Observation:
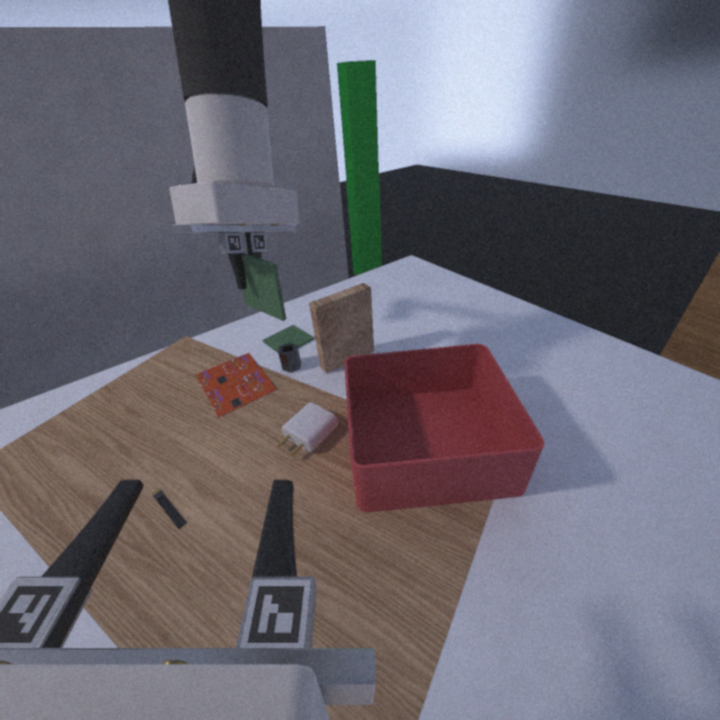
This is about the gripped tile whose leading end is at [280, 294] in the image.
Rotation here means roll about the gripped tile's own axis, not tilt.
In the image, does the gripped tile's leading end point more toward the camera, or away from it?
toward

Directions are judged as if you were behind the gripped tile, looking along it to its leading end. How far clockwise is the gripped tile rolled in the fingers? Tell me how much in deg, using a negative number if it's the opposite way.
15
